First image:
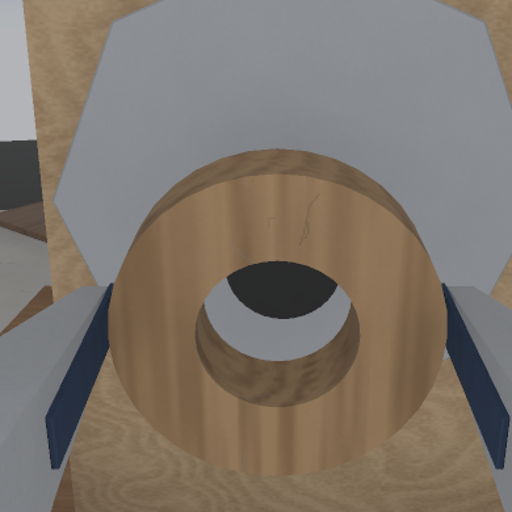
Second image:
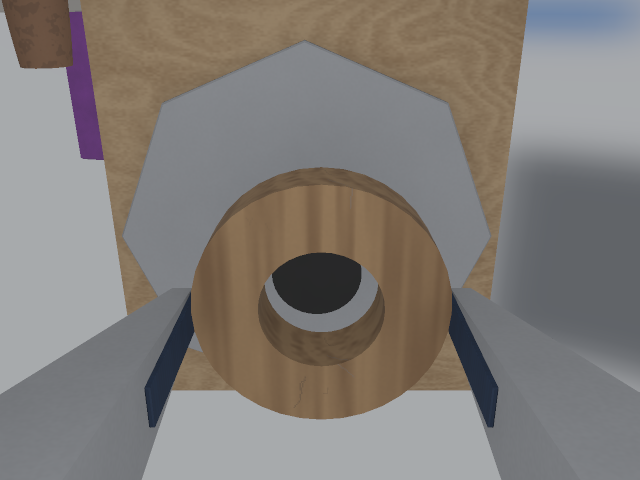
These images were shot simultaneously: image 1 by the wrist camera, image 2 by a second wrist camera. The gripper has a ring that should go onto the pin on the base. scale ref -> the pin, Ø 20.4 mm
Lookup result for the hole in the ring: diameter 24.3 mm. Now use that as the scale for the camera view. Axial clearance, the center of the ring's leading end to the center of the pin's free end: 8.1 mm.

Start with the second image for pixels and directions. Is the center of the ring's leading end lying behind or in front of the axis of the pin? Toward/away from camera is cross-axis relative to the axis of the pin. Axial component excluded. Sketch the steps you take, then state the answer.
The second image: leading end at [321, 281], pin at [316, 274]
The first image: leading end at [277, 296], pin at [283, 265]
Let g be the gap along the axis, d the offset away from the second image's camera, and s the offset to the right in the second image
s ≈ 1.0 mm
In the second image it looks 1.5 mm out along the axis: 0.44 g + 0.9 d - 0.01 s = 1.5
In the first image it looks 5.0 mm out along the axis: 0.36 g - 0.93 d - 0.03 s = 5.0
Solving: g = 8.1 mm, d = -2.3 mm
=> in front
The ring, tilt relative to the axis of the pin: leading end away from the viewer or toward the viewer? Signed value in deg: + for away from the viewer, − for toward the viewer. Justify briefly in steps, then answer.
If it were straight, the ring would be seen about 27° from end-on
It's seen about 24° from end-on
Its tail end leans 27 - 24 = 3° toward the viewer, so its leading end points away from the viewer
=> 3
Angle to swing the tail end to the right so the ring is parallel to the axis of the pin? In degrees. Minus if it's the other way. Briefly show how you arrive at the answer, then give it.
Leading end at [321, 281]
10 mm back along its center line: [321, 302]
If it were straight, that would be at [321, 304]
The difference has a component of 0.0 px to the left
At about 5.08 px/mm, that's 0.0 / 5.08 = 0.0 mm
Its tail end leans asin(0.0 / 10) = 0° that way
=> 0
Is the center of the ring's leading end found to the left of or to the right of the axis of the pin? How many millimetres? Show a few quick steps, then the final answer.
Leading end at [321, 281], pin at [316, 274]
Gap along the axis ≈ 8.1 mm
Pushed straight on, it lands at [321, 265]
Its miss has a component of 4.6 px to the right
Scale that way ≈ 4.42 px/mm
Offset = 4.6 / 4.42 = 1.0 mm
=> 1.0 mm right
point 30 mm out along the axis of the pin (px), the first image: [285, 345]
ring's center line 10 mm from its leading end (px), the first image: [277, 325]
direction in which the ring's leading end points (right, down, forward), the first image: [0.00, -0.36, 0.93]
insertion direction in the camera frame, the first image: [0.00, -0.32, 0.95]
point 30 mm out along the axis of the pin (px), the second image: [315, 347]
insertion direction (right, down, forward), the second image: [0.00, -0.39, 0.92]
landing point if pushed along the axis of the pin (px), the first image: [277, 277]
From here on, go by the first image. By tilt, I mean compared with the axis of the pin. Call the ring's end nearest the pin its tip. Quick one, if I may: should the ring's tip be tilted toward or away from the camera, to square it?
Away
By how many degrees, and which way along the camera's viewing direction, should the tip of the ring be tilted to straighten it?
2° away from the camera
